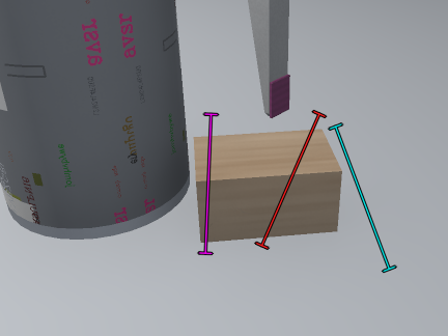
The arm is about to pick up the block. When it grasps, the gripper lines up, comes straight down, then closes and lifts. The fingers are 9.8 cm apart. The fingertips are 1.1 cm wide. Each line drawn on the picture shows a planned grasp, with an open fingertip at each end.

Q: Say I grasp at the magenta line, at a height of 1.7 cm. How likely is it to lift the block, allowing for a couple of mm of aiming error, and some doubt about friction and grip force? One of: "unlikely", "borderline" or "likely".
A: likely
